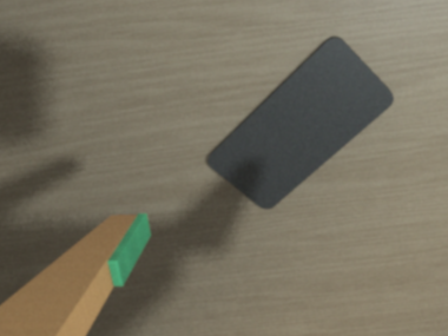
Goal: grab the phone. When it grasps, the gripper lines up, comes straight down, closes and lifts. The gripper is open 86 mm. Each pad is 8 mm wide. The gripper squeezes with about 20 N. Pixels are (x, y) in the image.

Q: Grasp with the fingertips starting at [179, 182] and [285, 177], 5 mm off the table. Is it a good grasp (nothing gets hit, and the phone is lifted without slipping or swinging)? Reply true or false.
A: false
